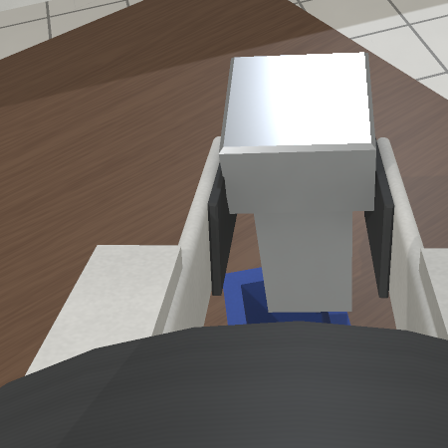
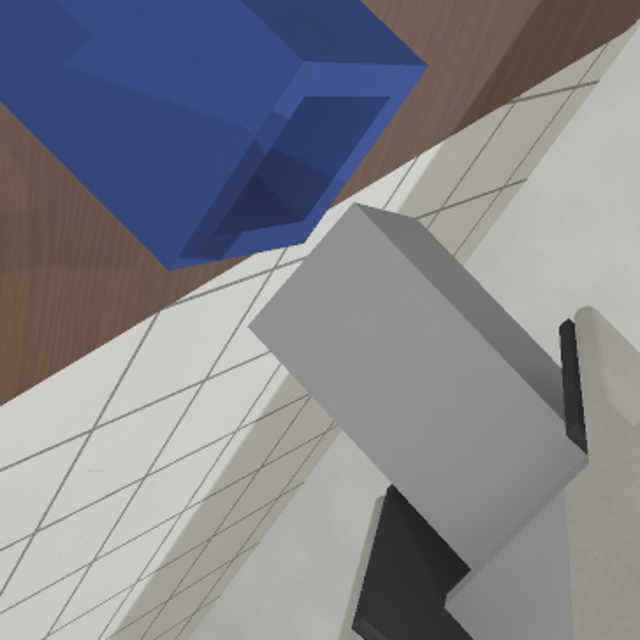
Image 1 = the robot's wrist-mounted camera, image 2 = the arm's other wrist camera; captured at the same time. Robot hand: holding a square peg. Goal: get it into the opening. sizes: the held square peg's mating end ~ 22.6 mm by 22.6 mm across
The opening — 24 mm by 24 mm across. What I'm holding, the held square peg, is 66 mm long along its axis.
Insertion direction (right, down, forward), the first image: [0.09, 0.71, 0.70]
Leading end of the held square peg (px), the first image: (310, 277)
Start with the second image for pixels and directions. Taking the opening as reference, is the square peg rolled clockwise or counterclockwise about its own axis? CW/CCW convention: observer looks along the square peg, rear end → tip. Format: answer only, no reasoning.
Clockwise
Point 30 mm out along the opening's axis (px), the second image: (454, 311)
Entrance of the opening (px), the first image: (285, 309)
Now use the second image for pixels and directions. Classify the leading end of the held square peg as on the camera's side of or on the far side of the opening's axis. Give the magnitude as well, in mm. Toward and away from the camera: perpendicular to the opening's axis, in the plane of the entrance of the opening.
3.0 mm to the far side
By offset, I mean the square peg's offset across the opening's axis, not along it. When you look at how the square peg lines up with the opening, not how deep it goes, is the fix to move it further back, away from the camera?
No
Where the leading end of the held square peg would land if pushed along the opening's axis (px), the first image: (312, 305)
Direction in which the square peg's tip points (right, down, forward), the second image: [-0.68, -0.72, 0.14]
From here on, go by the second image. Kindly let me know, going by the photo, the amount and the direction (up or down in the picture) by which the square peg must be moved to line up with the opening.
Up, 7.5 mm
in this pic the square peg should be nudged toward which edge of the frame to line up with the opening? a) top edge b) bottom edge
a
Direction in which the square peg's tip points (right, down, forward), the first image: [0.07, 0.68, 0.73]
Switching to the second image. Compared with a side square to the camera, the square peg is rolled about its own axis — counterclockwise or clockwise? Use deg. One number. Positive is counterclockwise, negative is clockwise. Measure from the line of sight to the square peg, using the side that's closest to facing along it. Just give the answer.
16
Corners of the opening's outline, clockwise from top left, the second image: (304, 96), (391, 96), (304, 221), (212, 237)
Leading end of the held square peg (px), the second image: (335, 270)
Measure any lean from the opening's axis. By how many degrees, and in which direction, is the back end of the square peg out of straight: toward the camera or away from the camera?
3°, toward the camera
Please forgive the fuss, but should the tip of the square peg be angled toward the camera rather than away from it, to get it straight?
Yes
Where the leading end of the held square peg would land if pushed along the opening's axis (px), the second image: (273, 208)
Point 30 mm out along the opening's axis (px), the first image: (276, 241)
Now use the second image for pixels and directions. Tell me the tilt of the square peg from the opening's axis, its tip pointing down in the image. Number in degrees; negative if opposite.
-2
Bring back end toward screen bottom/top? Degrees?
Toward screen top, 2°
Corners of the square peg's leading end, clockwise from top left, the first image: (271, 246), (349, 245), (351, 311), (268, 312)
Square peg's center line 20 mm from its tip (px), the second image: (429, 370)
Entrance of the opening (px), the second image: (304, 164)
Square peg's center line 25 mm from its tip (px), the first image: (306, 220)
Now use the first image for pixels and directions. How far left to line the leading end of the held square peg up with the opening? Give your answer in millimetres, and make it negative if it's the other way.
8.1
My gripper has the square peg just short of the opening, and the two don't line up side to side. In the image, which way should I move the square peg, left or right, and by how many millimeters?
Left, 8.1 mm
